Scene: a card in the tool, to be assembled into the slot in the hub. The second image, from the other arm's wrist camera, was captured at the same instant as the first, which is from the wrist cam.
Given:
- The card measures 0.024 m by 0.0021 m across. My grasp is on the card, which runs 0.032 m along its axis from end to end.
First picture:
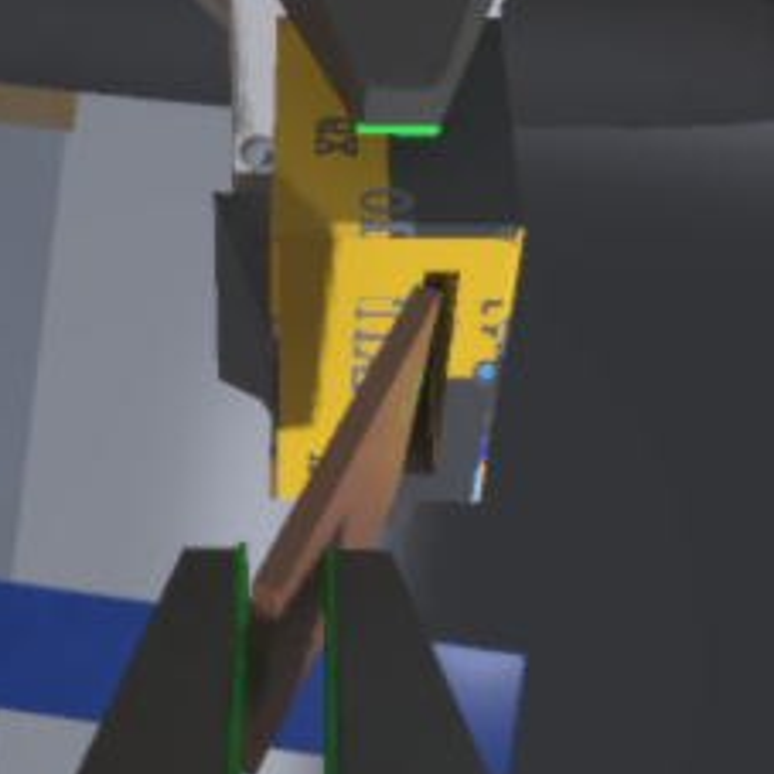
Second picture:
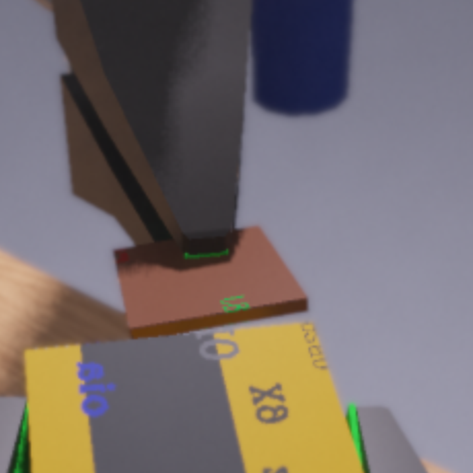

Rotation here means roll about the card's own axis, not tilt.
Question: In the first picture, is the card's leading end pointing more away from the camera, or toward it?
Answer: away
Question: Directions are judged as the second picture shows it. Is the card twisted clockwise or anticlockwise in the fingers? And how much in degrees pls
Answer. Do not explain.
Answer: 5° anticlockwise
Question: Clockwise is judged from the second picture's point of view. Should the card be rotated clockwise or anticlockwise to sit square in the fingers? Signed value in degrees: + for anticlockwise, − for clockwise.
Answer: -5
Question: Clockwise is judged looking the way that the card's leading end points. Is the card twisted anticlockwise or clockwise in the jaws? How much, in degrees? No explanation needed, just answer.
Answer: 5° clockwise
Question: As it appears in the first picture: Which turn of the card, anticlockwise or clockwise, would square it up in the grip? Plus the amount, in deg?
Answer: 5° anticlockwise
